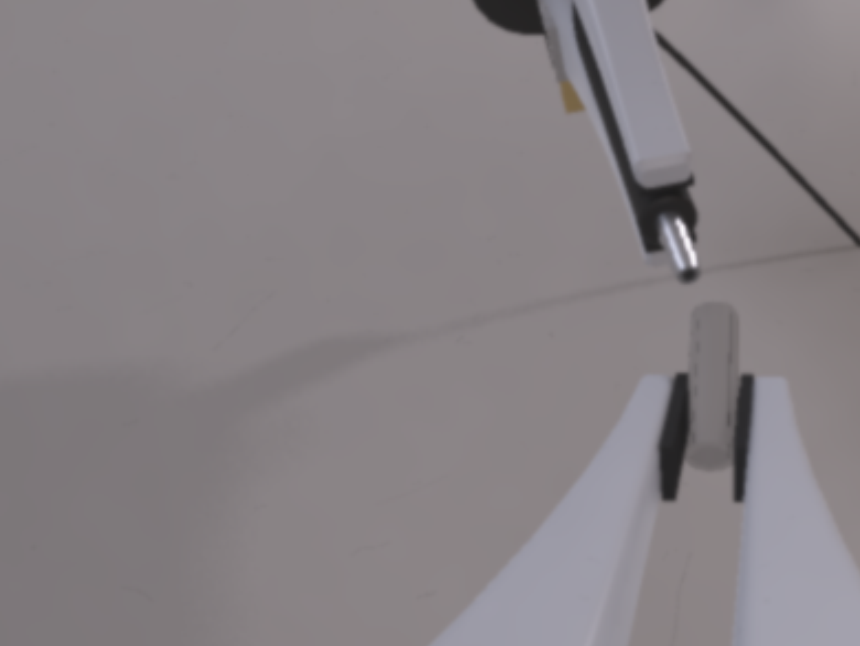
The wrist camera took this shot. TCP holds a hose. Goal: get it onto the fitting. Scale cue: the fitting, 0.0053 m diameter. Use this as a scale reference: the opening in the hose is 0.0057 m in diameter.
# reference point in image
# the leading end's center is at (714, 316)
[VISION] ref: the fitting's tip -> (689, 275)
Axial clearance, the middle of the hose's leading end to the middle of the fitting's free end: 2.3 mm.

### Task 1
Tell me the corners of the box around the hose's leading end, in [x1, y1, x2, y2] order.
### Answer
[691, 300, 738, 331]
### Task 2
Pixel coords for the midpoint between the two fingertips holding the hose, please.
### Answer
(715, 398)
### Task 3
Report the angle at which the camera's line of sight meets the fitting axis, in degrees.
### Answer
43°
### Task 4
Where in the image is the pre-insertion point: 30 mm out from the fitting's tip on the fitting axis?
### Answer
(738, 406)
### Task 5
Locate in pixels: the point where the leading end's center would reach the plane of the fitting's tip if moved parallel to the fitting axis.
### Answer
(711, 307)
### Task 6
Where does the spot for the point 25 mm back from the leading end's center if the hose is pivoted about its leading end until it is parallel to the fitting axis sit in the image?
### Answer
(757, 424)
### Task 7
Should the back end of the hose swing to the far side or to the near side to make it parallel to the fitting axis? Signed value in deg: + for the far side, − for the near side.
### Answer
-1
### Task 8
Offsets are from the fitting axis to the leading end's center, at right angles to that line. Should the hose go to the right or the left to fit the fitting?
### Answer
It should go to the left.
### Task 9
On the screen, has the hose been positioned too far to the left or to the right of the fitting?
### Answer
It has been positioned too far to the right.
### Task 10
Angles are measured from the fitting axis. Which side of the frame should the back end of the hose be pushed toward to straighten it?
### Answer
Right
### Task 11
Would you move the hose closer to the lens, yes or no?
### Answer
Yes
